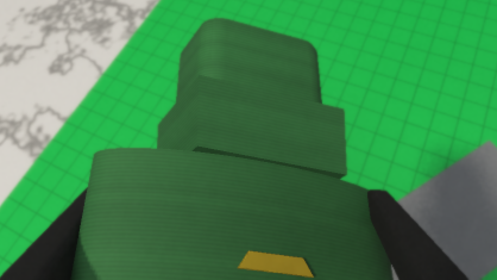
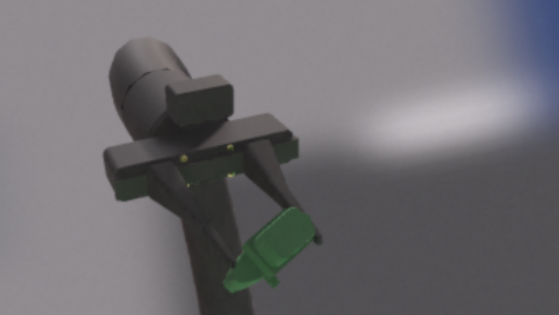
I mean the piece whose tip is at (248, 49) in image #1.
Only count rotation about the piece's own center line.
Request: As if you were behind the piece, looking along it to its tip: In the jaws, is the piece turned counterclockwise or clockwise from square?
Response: clockwise
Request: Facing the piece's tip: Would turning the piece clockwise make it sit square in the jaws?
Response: yes
